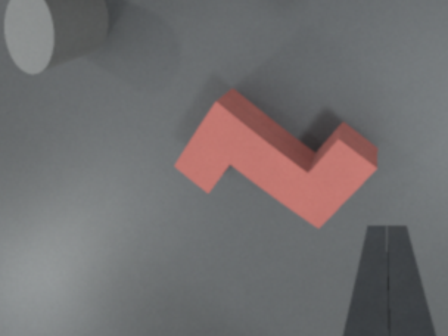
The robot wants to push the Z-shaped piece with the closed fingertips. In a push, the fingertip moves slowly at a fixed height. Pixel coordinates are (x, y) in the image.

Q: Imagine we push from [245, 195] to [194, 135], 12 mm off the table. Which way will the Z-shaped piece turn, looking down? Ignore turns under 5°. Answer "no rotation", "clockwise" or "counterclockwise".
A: clockwise
